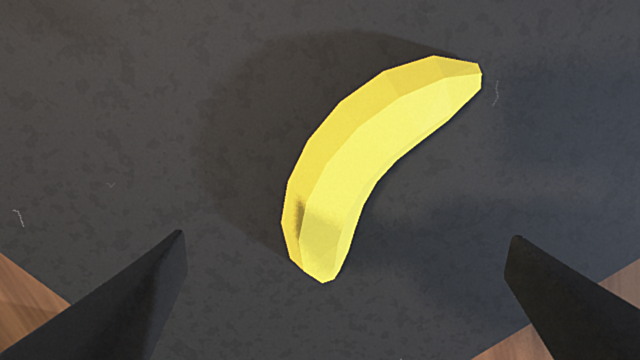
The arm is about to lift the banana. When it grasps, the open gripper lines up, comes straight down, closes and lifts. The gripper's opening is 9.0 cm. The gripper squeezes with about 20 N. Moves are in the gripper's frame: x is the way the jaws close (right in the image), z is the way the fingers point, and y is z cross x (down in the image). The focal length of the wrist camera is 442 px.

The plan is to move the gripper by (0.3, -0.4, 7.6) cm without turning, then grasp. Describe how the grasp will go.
It's held firmly, and lifts cleanly.

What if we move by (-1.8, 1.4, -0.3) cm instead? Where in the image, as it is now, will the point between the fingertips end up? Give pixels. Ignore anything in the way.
(281, 299)

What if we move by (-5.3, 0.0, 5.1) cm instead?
(200, 179)

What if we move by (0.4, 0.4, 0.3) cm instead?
(362, 259)

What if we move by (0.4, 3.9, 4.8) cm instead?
(345, 271)
